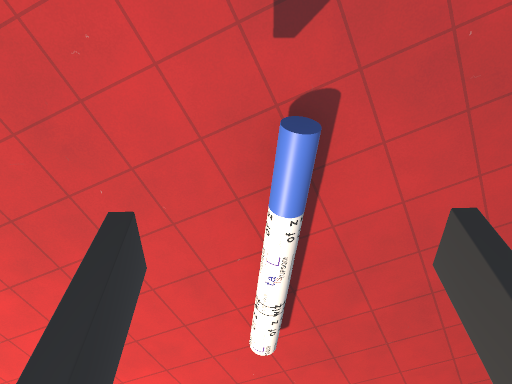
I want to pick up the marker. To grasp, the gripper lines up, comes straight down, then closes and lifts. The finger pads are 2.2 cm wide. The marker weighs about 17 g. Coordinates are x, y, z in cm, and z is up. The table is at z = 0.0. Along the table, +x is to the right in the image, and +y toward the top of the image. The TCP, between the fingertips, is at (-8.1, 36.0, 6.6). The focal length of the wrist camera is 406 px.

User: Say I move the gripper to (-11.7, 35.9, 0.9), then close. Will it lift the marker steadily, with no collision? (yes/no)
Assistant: no

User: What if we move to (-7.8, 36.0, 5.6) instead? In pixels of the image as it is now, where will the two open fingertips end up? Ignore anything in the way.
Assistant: (157, 220) and (437, 216)

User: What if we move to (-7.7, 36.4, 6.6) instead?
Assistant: (153, 230) and (460, 226)

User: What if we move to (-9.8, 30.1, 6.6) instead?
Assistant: (120, 364) and (352, 361)

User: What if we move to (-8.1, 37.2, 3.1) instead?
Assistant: (159, 145) and (411, 142)

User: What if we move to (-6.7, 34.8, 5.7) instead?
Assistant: (196, 250) and (464, 247)
